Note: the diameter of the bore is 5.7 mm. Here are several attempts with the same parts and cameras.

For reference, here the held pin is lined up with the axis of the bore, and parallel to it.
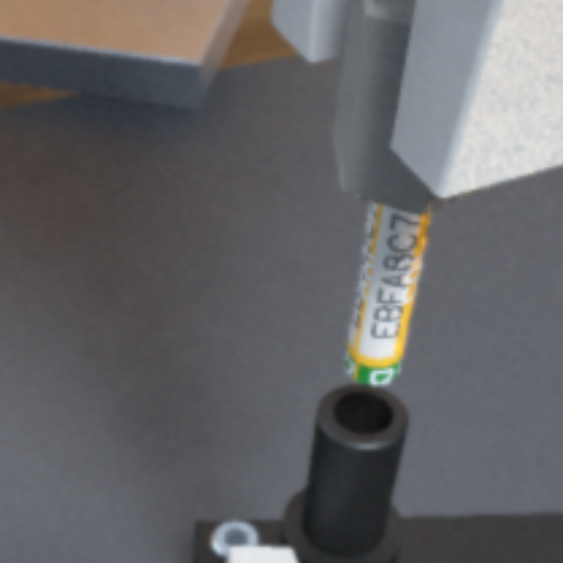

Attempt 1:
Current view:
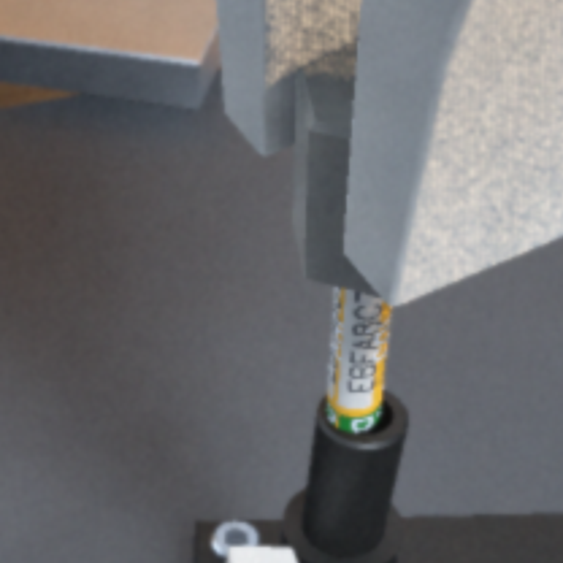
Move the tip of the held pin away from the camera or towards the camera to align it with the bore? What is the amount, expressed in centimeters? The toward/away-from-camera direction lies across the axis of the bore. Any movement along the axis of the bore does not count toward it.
away, 0.08 cm
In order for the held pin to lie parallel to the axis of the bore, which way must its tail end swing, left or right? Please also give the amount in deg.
right, 3 degrees
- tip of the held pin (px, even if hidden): [352, 414]
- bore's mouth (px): [363, 413]
